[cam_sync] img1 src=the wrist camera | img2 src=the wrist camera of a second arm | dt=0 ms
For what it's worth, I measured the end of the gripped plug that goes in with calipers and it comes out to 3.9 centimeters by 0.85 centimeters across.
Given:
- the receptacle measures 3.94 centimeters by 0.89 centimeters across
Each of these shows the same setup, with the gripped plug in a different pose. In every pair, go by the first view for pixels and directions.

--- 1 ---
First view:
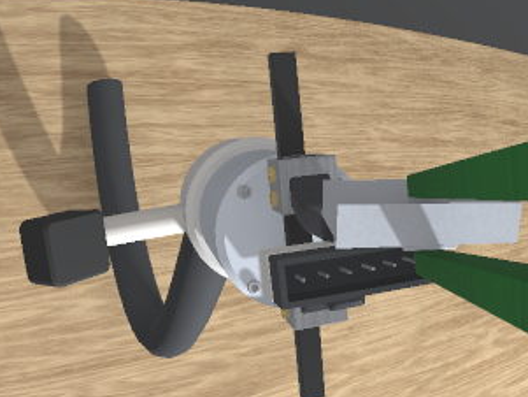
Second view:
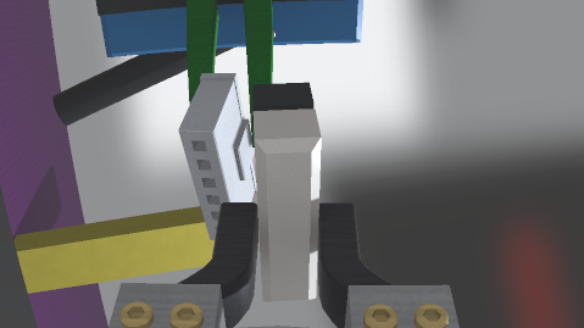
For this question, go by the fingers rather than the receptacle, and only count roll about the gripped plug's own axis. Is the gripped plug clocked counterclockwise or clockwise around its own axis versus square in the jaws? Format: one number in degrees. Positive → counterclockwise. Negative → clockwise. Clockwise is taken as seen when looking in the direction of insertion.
-6
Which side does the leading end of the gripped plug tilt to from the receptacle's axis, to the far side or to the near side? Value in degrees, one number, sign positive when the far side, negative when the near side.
5
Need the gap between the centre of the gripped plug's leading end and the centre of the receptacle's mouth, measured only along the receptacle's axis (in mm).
5 mm

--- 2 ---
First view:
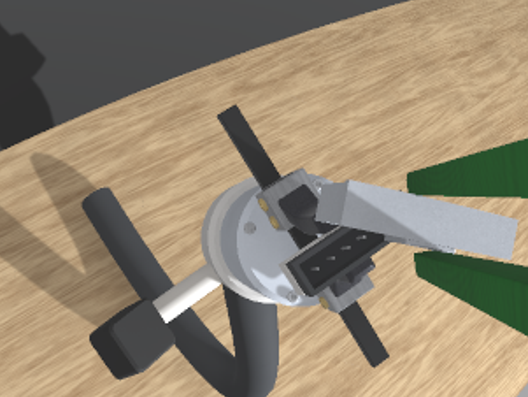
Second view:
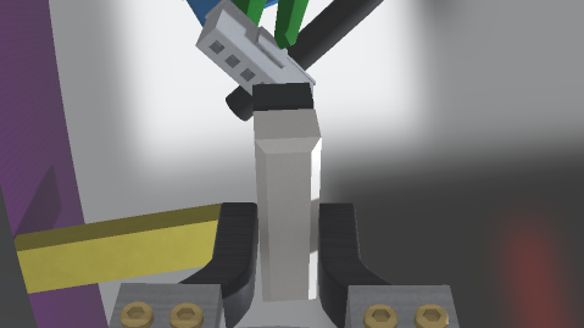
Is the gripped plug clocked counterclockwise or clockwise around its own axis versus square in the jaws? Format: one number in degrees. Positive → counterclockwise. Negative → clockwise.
-18
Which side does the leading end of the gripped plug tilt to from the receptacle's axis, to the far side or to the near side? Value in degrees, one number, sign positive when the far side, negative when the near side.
0
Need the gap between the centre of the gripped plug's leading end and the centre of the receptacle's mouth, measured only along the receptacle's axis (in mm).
41 mm
